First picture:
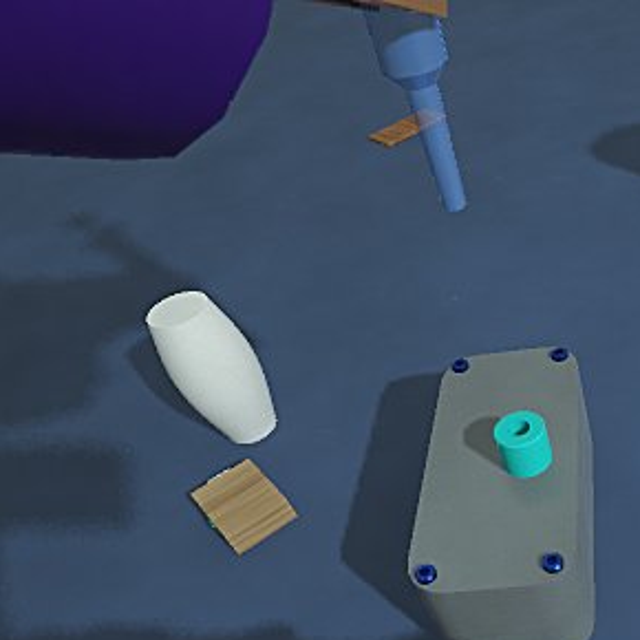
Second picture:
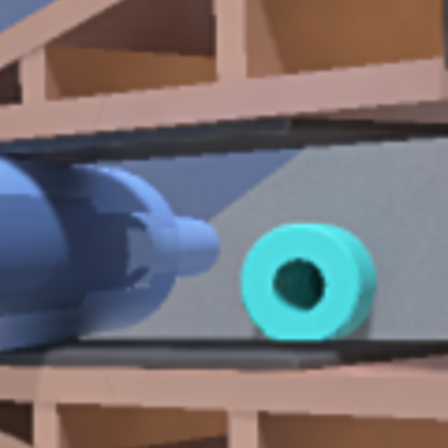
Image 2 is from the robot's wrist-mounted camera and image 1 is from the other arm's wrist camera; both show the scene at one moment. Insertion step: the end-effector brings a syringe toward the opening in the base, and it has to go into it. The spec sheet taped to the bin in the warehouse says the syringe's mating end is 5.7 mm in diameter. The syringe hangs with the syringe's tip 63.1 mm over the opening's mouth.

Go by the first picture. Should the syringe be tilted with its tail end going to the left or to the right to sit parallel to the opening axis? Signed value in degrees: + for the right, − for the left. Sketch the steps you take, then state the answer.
Tip at (454, 205)
30 mm back along its center line: (404, 26)
If it were straight, that would be at (404, 26)
The difference has a component of 0.0 px to the left
At about 6.24 px/mm, that's 0.0 / 6.24 = 0.0 mm
Its tail end leans asin(0.0 / 30) = 0° that way
Answer: 0
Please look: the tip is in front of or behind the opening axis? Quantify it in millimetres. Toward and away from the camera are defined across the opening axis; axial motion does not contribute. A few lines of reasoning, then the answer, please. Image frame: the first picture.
Tip at (454, 205), opening at (518, 428)
Gap along the axis ≈ 63.1 mm
Pushed straight in, it lands at (522, 444)
Its miss has a component of 16.6 px toward the viewer
Scale that way ≈ 2.61 px/mm
Offset = 16.6 / 2.61 = 6.4 mm
Answer: In front, 6.4 mm
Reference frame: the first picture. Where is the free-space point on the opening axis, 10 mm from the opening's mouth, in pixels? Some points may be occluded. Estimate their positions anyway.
(510, 398)
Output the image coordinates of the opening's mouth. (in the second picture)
(298, 285)
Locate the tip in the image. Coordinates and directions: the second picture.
(192, 247)
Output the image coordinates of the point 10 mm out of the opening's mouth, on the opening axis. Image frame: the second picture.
(279, 287)
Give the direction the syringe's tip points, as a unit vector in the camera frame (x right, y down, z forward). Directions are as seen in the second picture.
[0.23, -0.04, 0.97]
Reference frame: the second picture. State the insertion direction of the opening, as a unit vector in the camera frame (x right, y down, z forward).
[0.23, -0.04, 0.97]
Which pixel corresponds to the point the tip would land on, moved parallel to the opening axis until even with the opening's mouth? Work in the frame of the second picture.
(336, 242)
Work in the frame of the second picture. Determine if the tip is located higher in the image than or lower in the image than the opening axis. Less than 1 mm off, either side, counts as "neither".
Higher
